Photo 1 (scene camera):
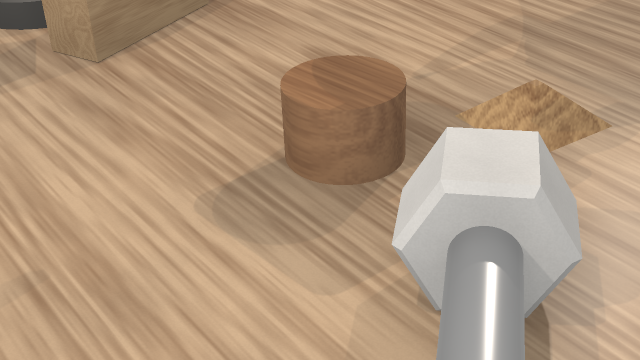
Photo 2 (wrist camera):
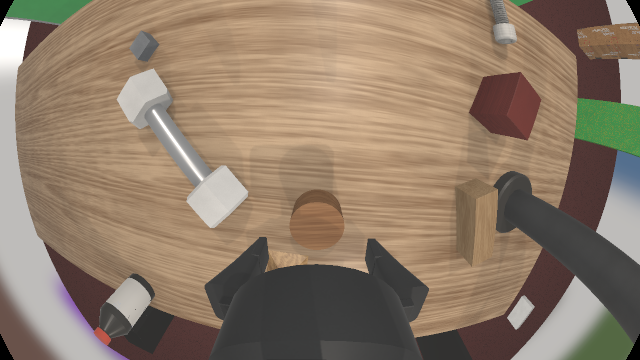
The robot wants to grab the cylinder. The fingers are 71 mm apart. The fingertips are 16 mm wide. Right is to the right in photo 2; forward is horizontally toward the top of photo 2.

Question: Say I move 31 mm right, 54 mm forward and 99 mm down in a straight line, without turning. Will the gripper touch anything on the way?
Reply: Yes.
